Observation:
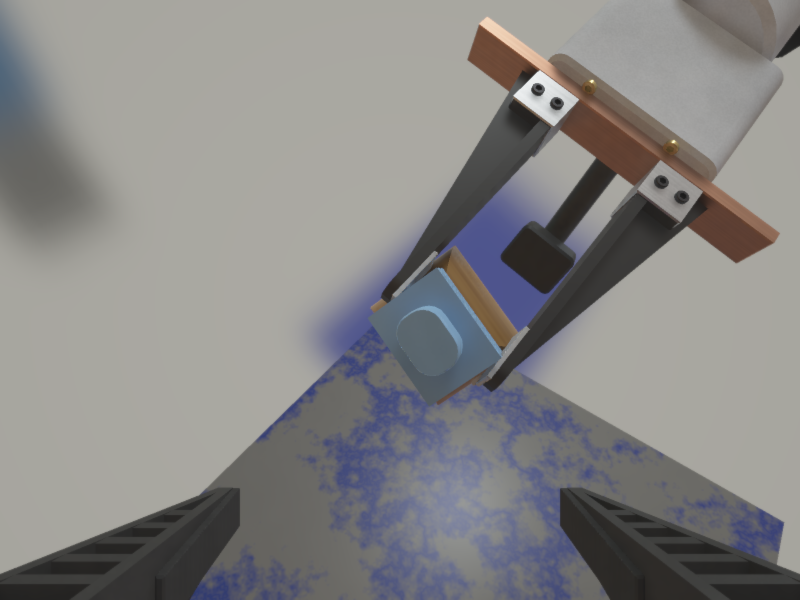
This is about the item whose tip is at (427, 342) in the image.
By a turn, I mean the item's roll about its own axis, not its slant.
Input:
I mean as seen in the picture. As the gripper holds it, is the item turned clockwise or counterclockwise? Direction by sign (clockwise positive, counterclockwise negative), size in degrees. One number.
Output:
14.7
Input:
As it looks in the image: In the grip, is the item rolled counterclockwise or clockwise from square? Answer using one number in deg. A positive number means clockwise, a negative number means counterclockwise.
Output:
14.7
